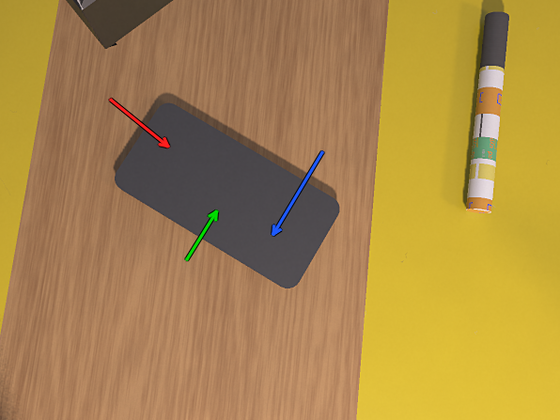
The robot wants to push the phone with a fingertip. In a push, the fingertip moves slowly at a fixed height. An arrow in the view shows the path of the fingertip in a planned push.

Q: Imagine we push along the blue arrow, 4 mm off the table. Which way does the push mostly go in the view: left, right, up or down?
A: down

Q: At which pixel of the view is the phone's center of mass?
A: (227, 194)

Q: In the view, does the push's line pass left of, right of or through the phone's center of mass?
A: Right of it

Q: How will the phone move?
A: It slides, and turns clockwise by about 30° (seen from above).
